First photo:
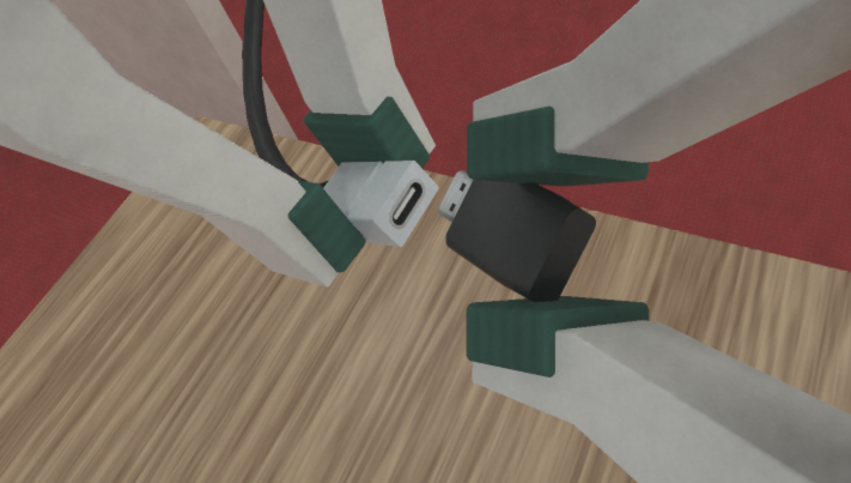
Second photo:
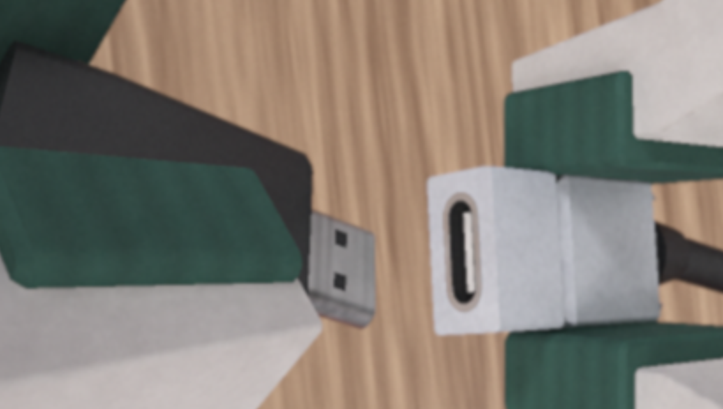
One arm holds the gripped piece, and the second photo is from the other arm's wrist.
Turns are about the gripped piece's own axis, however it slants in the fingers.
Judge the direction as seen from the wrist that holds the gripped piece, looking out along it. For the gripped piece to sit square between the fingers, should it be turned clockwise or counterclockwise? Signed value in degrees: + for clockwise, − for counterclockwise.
-17
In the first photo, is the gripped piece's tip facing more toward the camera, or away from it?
away
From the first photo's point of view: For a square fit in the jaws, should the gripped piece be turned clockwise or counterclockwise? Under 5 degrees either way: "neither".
counterclockwise
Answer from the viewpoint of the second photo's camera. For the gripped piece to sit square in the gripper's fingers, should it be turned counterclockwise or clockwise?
counterclockwise
